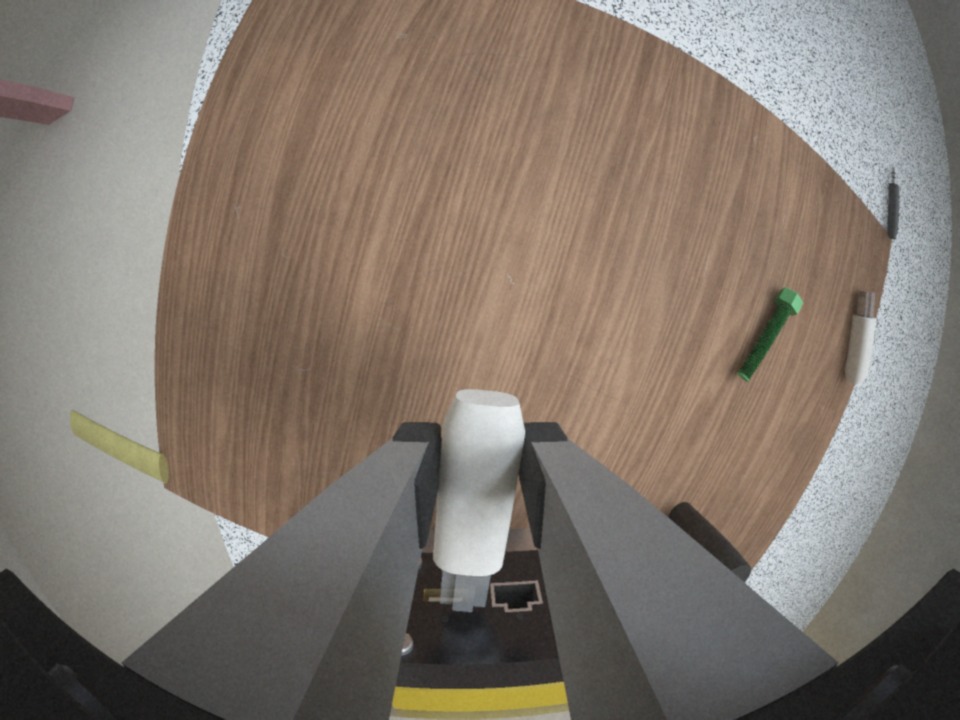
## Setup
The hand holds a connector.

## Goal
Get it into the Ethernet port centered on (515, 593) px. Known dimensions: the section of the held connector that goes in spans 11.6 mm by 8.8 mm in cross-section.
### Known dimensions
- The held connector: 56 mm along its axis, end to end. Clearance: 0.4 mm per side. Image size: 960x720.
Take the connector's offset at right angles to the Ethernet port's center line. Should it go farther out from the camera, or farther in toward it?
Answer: Farther out from the camera, 6.5 mm.
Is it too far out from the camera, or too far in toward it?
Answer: Too far in toward the camera, 6.5 mm.
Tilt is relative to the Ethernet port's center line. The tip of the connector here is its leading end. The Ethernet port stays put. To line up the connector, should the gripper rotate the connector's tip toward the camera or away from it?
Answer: Rotate the tip 5.7° away from the camera.
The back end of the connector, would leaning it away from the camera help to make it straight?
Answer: No
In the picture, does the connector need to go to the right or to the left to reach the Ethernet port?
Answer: It needs to go to the right.
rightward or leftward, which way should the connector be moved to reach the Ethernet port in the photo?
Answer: rightward
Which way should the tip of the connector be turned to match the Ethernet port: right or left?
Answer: Right
